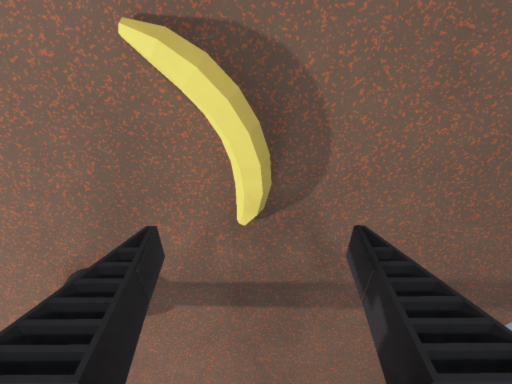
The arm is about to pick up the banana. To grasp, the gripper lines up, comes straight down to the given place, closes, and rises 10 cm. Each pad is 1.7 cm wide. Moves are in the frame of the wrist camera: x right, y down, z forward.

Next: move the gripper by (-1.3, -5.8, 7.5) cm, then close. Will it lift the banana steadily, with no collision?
No.

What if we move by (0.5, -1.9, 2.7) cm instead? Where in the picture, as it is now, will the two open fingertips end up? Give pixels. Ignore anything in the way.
(190, 193) and (341, 193)

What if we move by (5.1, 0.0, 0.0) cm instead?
(293, 241) and (481, 241)
